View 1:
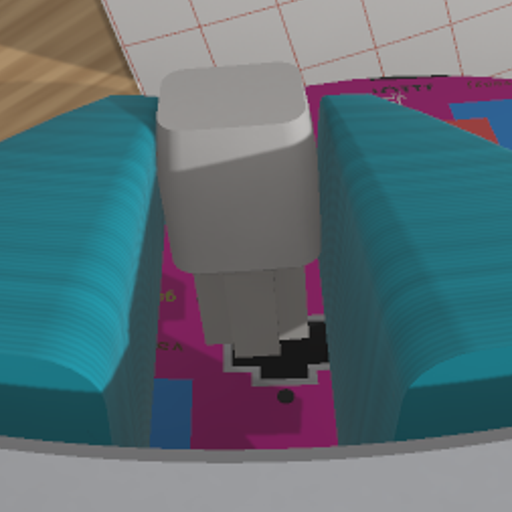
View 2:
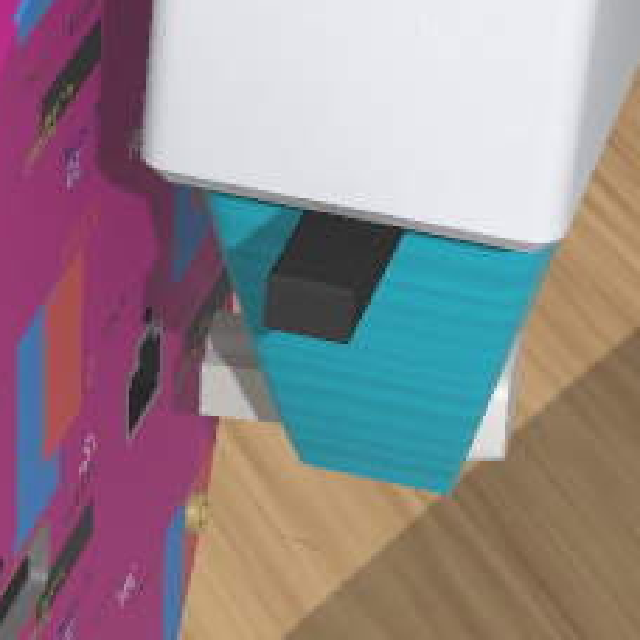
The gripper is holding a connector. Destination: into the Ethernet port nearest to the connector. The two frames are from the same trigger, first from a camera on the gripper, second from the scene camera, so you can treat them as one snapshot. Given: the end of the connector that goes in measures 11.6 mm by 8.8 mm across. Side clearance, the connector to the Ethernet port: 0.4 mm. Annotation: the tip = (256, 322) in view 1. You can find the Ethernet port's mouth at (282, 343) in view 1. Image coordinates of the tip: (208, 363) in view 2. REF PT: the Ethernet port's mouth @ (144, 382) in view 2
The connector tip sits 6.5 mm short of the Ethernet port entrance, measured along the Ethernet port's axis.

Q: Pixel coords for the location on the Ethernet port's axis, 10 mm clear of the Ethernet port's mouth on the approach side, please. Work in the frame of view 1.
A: (285, 292)
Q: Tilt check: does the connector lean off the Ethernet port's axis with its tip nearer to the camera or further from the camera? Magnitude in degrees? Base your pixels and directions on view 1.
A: 1 degree further
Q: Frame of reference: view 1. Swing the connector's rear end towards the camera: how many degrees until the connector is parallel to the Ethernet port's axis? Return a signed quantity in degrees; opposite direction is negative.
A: -1
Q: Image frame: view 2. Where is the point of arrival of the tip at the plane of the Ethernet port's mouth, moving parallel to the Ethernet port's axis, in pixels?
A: (153, 354)
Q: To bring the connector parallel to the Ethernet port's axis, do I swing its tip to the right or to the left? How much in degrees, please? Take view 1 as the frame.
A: 5 degrees left
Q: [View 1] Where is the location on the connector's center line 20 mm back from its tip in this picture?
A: (242, 202)
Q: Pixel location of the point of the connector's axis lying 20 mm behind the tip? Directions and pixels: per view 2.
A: (386, 382)
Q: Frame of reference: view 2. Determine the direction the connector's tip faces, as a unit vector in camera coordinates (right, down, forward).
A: [-0.97, -0.11, 0.22]
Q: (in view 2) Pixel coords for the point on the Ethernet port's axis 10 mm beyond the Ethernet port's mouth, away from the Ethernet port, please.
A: (230, 396)
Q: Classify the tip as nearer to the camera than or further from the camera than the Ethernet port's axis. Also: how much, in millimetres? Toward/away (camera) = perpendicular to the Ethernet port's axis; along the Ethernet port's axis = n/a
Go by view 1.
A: 2.1 mm nearer
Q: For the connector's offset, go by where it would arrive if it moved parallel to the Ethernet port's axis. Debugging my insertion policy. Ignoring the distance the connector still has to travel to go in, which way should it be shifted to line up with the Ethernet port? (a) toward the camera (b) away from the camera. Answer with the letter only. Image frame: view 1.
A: b
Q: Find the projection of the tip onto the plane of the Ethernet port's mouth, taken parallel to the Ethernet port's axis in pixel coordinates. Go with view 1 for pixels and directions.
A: (255, 354)
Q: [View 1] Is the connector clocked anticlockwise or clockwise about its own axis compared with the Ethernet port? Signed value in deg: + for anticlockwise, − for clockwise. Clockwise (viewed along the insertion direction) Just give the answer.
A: 0
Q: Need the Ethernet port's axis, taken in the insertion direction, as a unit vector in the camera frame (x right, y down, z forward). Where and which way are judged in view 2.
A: [-0.94, -0.16, 0.29]
